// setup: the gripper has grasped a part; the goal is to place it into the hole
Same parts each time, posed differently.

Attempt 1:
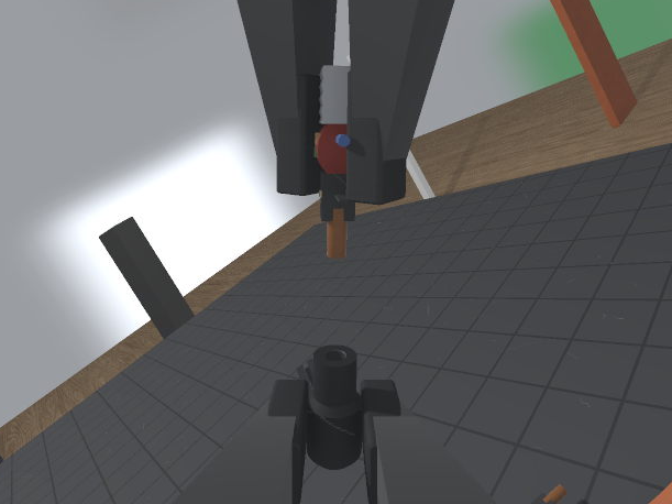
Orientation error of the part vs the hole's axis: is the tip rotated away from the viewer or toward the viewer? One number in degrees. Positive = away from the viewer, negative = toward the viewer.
0
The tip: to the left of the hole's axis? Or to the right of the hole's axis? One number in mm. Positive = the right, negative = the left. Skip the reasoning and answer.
0.1
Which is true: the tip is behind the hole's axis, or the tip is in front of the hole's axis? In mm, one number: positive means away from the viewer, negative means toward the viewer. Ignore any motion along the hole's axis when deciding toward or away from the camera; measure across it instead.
0.1

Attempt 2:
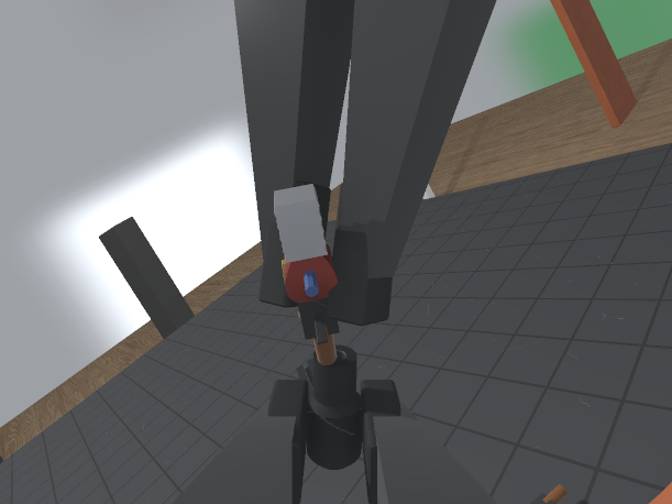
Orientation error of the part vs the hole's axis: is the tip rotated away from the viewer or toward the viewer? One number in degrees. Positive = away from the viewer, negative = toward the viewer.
20
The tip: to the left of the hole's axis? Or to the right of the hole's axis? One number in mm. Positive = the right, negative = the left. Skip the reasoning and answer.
-1.9
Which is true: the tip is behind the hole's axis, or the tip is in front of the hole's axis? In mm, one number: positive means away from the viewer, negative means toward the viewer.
-2.9

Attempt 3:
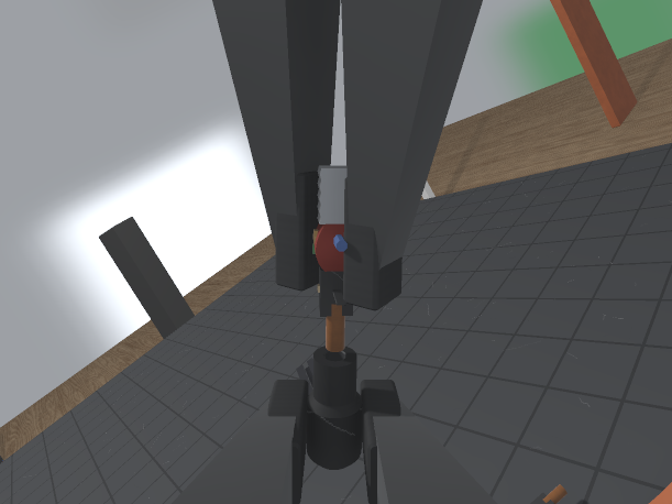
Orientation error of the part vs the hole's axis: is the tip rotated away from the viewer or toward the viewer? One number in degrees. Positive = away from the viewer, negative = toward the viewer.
0
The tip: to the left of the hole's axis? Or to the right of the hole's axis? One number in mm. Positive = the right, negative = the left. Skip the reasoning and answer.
0.0
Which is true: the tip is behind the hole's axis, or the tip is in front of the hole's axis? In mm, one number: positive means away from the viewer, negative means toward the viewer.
0.0

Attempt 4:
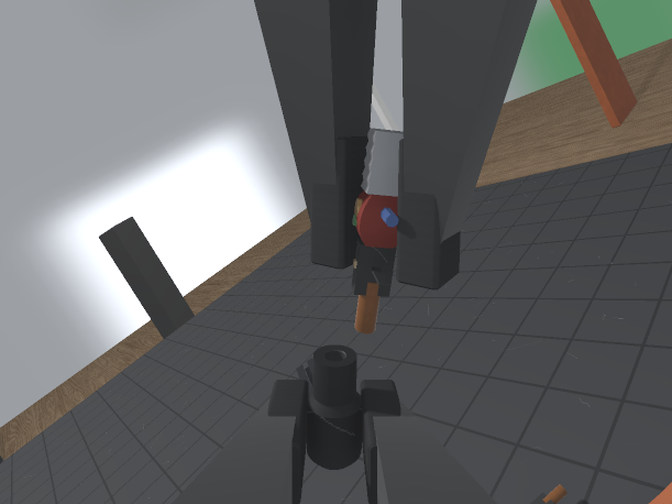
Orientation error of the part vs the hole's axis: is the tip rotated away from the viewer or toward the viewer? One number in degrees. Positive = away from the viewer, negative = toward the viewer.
4
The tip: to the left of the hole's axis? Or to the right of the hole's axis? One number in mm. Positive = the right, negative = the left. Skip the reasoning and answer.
6.8
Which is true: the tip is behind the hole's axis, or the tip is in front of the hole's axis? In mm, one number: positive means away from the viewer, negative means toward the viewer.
-8.3
